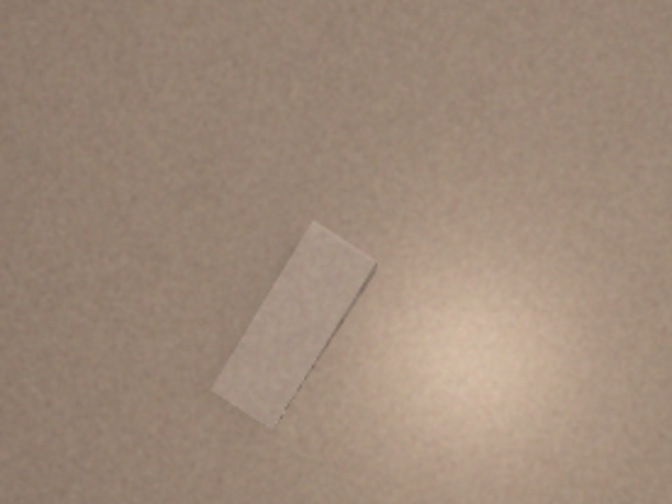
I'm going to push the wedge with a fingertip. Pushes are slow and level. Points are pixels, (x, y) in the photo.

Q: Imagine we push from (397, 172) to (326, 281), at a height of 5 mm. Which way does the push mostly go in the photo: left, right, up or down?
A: down

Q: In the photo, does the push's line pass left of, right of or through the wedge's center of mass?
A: Through it

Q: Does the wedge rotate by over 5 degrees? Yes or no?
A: No
